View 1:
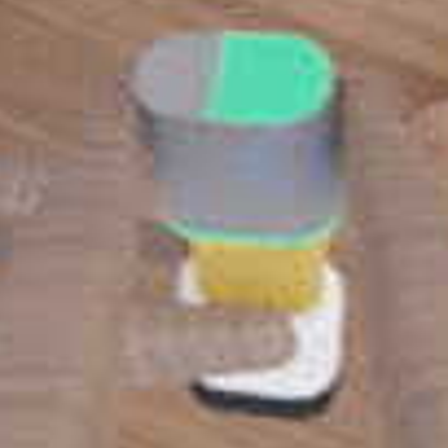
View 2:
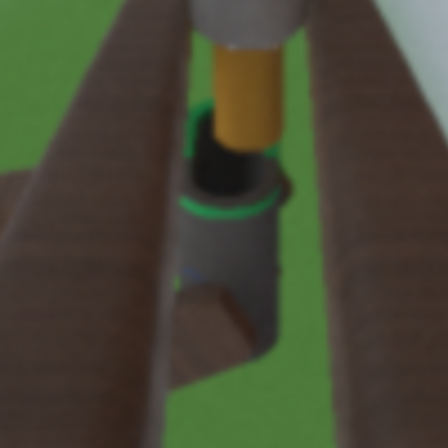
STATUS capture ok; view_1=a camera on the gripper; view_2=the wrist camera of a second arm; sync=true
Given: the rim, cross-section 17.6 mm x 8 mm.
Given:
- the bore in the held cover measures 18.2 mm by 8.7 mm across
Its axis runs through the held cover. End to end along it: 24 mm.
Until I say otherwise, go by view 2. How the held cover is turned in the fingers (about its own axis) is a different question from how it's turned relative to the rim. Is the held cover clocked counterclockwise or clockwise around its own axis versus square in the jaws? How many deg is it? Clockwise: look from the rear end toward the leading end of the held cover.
10 degrees clockwise
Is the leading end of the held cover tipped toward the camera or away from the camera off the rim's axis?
away
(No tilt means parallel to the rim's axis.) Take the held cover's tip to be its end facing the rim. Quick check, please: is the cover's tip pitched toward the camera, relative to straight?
No
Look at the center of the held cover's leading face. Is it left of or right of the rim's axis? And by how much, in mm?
2.7 mm left
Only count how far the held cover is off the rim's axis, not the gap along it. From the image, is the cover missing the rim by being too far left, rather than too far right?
Yes
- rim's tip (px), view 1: (258, 219)
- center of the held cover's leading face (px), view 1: (253, 203)
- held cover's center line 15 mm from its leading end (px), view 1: (240, 127)
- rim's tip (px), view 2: (250, 99)
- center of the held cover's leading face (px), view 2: (228, 148)
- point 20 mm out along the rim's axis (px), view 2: (251, 221)
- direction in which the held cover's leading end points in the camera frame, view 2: [-0.01, -0.88, -0.47]
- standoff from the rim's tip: 7.6 mm
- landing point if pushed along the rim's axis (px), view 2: (227, 100)
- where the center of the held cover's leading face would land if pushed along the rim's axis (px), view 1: (253, 237)
